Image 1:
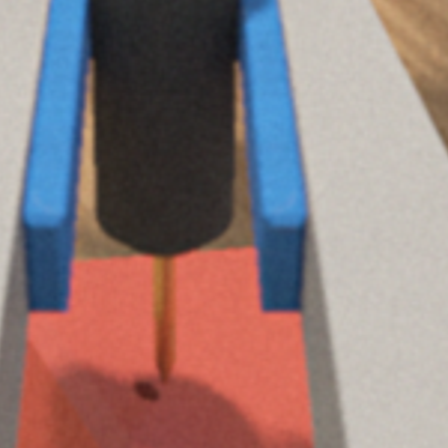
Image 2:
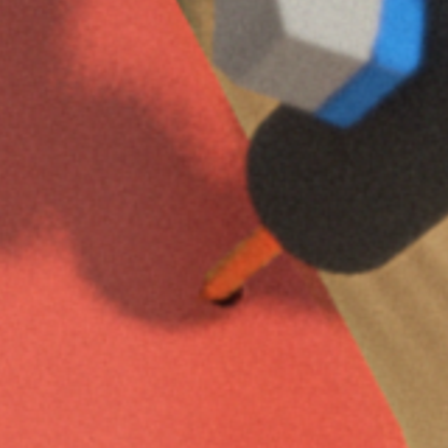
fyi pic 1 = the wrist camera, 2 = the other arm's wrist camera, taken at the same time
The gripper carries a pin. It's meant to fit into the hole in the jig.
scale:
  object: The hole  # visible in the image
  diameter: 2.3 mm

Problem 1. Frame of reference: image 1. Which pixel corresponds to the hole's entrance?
[147, 390]
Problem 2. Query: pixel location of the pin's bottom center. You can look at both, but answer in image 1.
[164, 384]
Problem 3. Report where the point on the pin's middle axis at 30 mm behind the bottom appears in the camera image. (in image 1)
[164, 73]
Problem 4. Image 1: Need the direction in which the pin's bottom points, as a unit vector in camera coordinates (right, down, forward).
[0.00, 0.91, 0.42]
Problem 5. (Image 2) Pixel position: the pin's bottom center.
[198, 300]
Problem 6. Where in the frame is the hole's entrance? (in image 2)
[225, 289]
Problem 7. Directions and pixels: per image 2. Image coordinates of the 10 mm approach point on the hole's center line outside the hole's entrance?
[234, 214]
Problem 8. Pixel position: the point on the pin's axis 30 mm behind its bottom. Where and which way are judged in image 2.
[441, 91]
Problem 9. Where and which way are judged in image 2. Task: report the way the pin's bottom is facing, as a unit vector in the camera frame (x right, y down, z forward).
[-0.34, 0.30, 0.89]
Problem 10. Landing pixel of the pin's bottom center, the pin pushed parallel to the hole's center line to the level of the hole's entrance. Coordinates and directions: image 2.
[198, 301]
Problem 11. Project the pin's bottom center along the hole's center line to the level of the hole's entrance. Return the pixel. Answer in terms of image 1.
[164, 386]
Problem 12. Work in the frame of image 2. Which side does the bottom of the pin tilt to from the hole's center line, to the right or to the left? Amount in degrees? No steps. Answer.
left, 22 degrees
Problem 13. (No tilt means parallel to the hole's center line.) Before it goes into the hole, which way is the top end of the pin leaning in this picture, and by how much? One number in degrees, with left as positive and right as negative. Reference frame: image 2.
-22°
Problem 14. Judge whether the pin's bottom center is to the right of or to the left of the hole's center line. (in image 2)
left
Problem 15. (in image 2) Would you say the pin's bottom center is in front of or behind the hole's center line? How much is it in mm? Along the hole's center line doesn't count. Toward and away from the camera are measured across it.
in front, 1.1 mm
